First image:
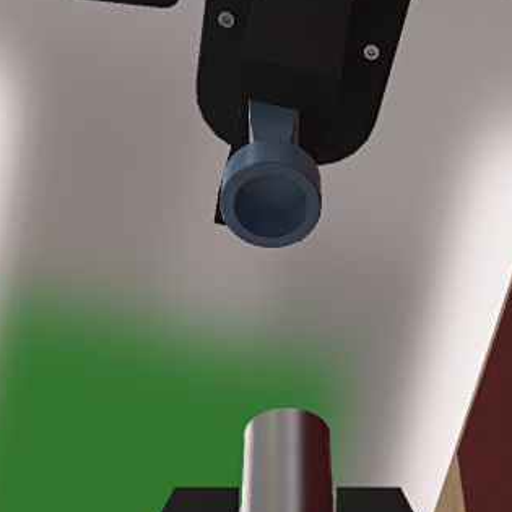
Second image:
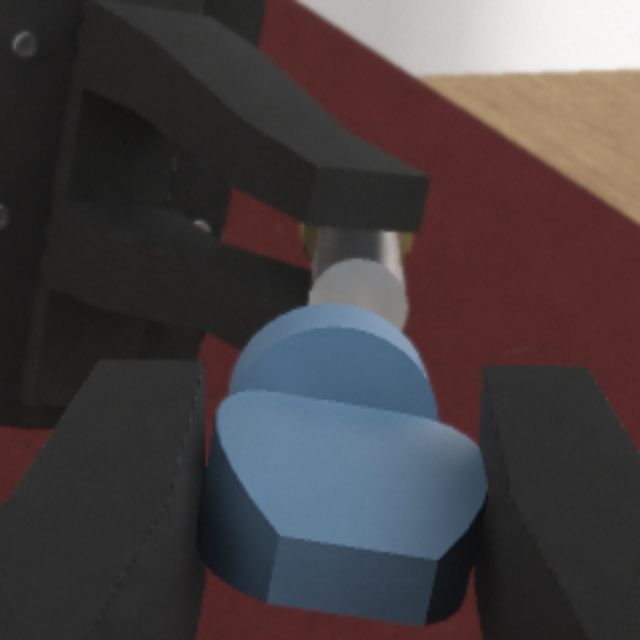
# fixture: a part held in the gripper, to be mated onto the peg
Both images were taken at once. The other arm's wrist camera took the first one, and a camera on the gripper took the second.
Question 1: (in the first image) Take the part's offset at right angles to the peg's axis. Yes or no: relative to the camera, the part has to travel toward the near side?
No
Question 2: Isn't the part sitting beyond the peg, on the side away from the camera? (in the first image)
No
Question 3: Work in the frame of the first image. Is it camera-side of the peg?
Yes.
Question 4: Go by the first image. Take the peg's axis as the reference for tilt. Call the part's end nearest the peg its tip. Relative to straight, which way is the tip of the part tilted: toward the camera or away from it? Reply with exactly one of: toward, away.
toward
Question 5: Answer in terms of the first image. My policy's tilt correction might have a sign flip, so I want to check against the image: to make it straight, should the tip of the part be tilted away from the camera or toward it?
The tip should be tilted away from the camera.
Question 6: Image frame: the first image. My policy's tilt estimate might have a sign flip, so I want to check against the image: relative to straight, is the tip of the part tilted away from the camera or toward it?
The tip is tilted toward the camera.
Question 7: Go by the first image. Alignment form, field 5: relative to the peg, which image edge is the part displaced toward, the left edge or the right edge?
Left edge
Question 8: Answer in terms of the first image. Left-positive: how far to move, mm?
-3.3 mm
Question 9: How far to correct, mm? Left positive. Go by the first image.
-3.3 mm
